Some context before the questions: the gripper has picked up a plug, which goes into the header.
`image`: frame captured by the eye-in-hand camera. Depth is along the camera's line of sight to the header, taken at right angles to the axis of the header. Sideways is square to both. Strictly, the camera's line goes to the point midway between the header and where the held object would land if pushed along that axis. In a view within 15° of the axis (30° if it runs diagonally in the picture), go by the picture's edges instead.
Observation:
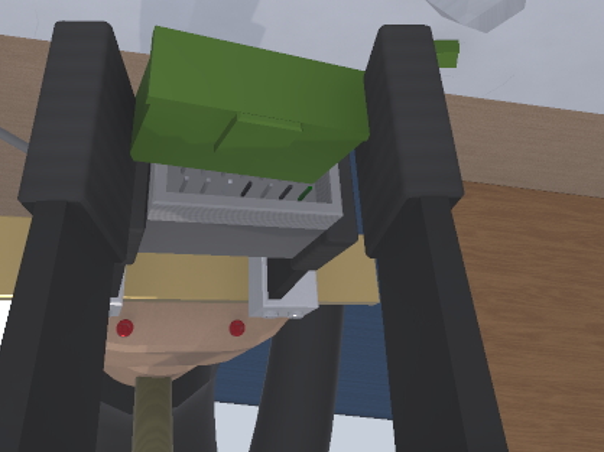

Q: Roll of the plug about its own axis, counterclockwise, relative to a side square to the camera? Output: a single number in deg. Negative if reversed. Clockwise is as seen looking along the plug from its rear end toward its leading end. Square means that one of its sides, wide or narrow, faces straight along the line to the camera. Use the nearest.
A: 31
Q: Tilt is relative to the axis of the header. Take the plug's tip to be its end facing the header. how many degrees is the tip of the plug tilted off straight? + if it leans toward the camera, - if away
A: +2°
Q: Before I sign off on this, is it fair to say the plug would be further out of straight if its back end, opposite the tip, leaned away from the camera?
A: Yes
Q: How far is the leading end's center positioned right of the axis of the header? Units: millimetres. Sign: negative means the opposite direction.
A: -6.7
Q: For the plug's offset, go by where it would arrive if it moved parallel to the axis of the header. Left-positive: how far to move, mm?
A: -6.7 mm
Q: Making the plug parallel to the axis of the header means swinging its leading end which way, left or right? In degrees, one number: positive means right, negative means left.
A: 4
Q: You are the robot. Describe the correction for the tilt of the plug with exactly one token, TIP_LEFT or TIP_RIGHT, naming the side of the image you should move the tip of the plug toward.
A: TIP_RIGHT
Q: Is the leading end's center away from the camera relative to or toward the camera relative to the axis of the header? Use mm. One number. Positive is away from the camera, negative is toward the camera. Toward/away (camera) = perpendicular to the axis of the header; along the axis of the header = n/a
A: -5.1
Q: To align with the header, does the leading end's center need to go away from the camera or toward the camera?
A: Away
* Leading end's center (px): (225, 144)
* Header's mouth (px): (252, 170)
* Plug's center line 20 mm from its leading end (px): (267, 87)
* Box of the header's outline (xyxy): [166, 135, 332, 203]
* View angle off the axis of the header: 28 degrees
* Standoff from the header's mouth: 13.0 mm
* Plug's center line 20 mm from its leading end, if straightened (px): (256, 84)
